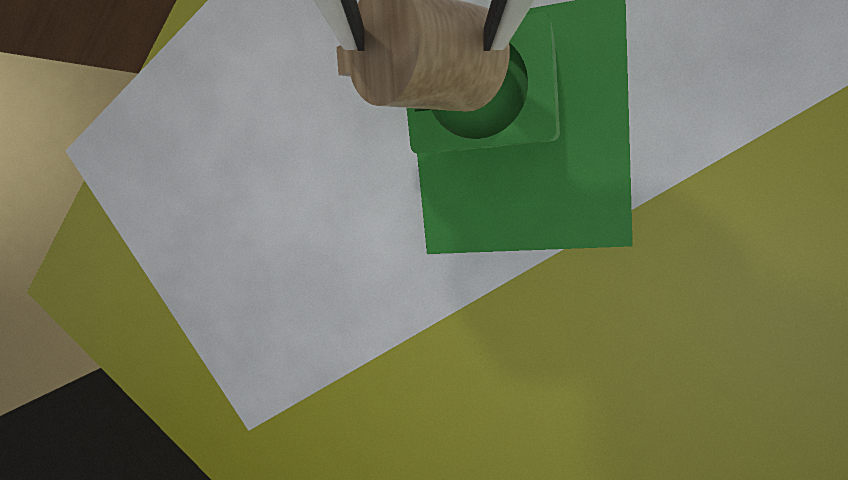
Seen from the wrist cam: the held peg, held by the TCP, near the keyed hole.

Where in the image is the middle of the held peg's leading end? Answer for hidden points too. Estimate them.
(469, 60)
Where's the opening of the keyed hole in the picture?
(475, 86)
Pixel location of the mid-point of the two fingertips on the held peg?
(423, 40)
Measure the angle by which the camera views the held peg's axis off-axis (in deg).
43°
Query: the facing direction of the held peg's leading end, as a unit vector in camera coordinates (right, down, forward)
[0.73, -0.13, 0.67]
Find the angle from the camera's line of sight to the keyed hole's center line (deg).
12°
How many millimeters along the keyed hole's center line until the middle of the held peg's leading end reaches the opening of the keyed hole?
Unclear from nearly end-on: about 0 to 21 mm. A side view would help.
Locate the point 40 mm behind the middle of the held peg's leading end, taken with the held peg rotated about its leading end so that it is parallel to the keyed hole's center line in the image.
(441, 38)
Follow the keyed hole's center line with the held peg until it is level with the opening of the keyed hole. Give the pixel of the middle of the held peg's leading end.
(475, 64)
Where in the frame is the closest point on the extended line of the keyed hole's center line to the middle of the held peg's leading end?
(469, 83)
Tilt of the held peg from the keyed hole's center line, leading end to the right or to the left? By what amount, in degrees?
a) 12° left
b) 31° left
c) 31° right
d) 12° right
c
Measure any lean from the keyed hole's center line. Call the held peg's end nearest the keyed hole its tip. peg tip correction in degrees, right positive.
-31
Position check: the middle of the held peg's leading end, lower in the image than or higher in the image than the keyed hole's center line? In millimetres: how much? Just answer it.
Higher, 7.9 mm
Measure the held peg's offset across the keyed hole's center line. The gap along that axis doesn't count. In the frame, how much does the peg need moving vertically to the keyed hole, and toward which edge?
7.9 mm, toward the bottom edge
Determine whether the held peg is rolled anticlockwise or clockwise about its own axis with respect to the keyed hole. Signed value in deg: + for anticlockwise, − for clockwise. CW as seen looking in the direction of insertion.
-1
